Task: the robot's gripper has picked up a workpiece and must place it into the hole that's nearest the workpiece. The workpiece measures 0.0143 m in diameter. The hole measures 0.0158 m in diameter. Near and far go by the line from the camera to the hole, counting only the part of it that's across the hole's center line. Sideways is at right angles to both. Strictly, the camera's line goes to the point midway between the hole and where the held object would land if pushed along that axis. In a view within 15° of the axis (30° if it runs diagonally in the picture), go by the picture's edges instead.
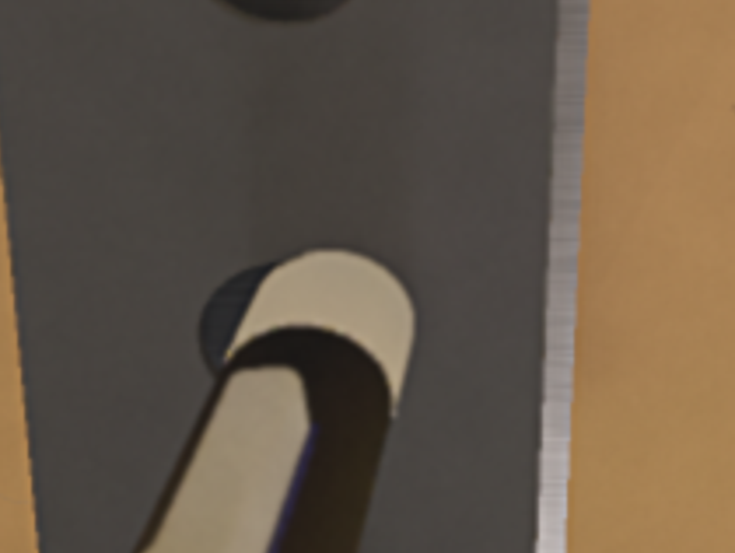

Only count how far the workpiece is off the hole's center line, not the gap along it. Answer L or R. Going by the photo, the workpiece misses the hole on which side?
R

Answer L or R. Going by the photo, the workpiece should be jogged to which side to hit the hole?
L

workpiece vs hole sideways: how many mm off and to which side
3.2 mm, right

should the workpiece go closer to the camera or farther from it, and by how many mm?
farther from the camera, 3.5 mm

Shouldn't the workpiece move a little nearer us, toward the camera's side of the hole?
No

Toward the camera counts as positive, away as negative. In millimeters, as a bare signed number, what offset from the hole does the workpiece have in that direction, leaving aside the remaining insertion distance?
3.5
